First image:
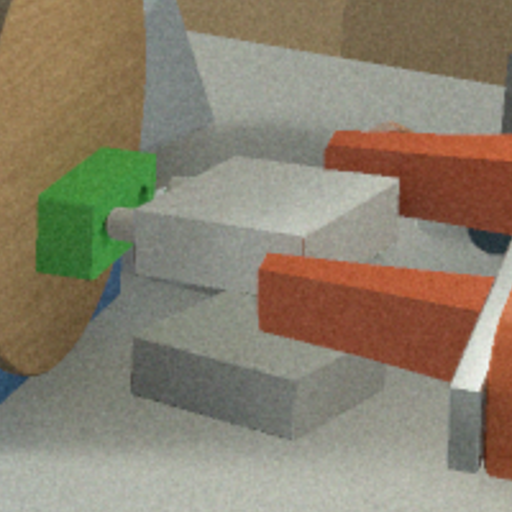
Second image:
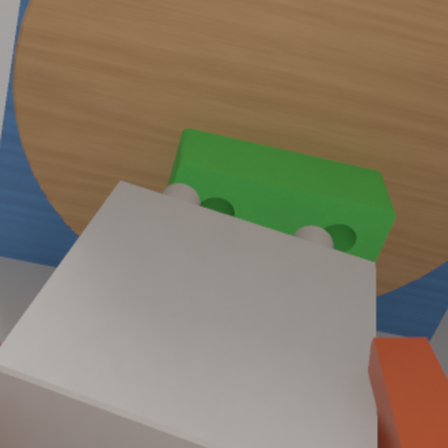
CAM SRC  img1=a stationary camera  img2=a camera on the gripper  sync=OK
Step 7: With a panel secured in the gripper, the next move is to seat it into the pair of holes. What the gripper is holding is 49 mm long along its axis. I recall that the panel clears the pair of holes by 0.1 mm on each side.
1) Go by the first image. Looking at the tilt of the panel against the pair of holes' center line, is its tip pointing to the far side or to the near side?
far side

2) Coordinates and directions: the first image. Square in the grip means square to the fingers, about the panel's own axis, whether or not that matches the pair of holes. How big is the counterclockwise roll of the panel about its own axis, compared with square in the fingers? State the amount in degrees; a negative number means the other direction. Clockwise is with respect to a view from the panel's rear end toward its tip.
-13

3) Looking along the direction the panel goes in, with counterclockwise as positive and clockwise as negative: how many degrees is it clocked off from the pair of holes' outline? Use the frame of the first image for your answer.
2°

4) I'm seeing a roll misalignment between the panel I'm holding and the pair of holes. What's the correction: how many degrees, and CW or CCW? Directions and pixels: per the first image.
2° CW

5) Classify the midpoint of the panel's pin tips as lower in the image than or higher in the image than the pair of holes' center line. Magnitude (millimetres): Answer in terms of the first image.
higher, 2.4 mm

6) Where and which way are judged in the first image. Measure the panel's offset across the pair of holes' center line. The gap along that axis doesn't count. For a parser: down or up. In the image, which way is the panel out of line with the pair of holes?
up

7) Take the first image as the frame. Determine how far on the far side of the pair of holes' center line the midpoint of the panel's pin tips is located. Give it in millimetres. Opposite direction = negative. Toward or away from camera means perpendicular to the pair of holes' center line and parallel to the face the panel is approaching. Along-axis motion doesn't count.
-8.6

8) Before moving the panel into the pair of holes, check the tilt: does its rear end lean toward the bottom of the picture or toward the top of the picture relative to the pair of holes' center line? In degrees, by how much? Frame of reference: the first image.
down, 1 deg

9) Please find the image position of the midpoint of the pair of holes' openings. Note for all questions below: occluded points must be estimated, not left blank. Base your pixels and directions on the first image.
(124, 215)

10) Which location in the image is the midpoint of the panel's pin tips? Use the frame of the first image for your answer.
(143, 206)

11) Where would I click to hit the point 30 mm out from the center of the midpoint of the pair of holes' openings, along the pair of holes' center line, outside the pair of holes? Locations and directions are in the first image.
(259, 234)

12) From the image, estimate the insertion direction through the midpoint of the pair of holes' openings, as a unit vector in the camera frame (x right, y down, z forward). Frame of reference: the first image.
[-0.90, -0.16, 0.40]

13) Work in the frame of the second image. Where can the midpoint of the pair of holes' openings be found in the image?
(276, 226)

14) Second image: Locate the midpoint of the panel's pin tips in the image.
(246, 220)

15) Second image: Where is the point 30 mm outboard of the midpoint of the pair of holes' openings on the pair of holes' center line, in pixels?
(291, 365)

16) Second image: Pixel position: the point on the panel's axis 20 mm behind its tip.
(222, 296)

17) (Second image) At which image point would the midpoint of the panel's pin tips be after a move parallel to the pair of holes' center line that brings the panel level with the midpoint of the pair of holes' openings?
(245, 196)

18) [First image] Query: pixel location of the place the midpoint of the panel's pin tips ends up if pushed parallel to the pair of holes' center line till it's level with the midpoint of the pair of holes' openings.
(114, 202)

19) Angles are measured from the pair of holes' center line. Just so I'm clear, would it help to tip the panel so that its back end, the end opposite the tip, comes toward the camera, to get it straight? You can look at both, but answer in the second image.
No

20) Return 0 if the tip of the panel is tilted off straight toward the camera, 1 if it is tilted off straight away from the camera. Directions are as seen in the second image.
1
